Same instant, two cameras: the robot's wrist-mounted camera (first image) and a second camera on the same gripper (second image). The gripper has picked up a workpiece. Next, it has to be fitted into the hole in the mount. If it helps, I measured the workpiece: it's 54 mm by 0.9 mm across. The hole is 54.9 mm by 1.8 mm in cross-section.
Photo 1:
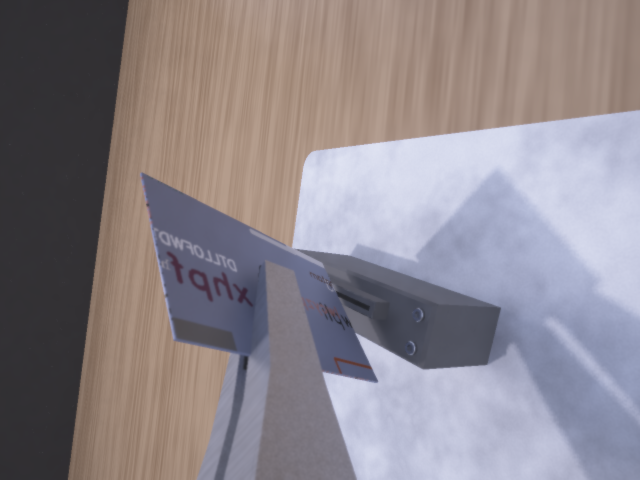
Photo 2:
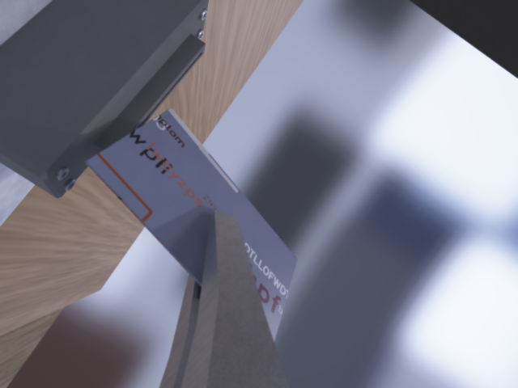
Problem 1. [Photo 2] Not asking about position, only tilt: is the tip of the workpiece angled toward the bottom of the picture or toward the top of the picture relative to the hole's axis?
up
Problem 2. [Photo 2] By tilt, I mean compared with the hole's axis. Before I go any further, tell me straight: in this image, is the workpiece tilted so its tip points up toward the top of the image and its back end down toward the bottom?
Yes
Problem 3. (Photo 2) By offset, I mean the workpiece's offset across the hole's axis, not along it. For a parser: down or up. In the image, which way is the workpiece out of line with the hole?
down
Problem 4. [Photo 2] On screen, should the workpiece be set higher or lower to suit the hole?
higher
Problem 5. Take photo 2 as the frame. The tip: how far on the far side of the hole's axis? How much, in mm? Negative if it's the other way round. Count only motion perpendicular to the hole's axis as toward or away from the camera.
-13.1
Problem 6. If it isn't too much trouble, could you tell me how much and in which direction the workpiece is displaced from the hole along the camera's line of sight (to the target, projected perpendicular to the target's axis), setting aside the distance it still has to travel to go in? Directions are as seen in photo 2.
13.1 mm toward the camera
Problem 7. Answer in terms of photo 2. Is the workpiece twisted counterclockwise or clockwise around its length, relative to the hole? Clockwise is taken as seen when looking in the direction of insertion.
clockwise
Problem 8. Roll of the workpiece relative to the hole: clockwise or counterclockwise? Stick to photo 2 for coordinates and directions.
clockwise
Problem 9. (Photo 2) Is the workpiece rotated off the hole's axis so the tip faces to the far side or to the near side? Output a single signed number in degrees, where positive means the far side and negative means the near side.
-10
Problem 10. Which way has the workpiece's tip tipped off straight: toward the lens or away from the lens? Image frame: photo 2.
Toward the lens, by 10°.
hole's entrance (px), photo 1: (325, 288)
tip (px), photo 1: (347, 317)
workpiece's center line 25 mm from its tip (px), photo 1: (307, 302)
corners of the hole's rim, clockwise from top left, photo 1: (291, 270), (368, 305), (367, 310), (290, 274)
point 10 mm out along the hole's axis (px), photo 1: (305, 286)
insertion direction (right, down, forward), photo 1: [0.80, 0.11, 0.59]
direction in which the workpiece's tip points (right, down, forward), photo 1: [0.58, 0.33, 0.74]
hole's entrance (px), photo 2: (162, 99)
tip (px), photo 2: (135, 130)
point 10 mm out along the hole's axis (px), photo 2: (184, 114)
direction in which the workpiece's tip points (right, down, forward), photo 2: [-0.62, -0.75, -0.23]
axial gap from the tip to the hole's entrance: 1.5 mm
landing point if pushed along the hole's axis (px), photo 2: (131, 127)
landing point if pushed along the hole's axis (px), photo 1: (350, 317)
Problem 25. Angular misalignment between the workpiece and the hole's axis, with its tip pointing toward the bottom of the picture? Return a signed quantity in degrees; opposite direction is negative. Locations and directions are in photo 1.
12
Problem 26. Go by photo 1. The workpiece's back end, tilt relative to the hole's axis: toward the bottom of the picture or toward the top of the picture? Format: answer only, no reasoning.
up
